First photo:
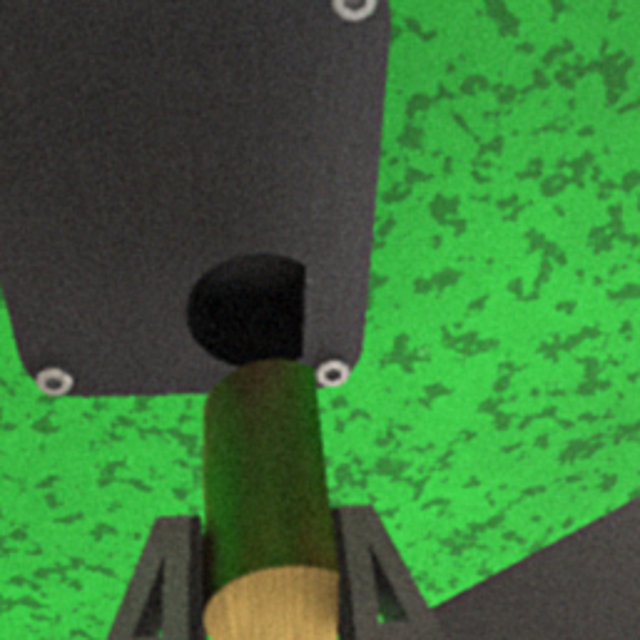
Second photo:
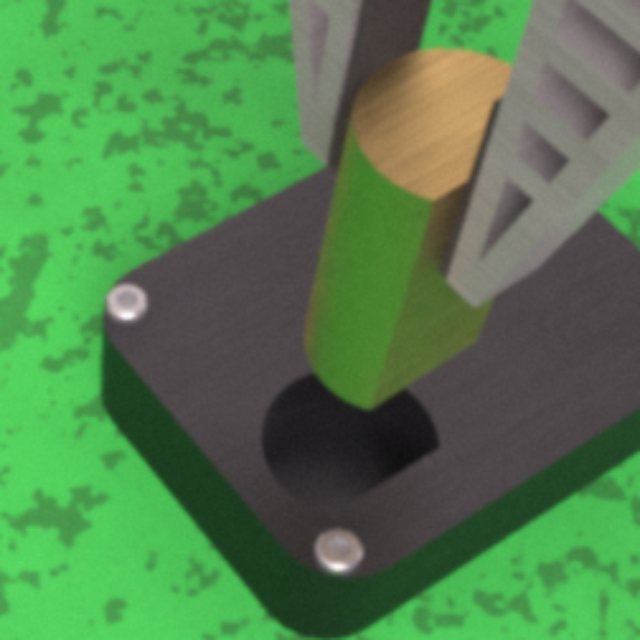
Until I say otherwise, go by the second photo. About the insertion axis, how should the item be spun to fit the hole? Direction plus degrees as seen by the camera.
CW 2°
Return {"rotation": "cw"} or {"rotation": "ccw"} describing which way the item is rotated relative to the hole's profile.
{"rotation": "ccw"}
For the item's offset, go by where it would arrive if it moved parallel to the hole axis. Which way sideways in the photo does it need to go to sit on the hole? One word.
left
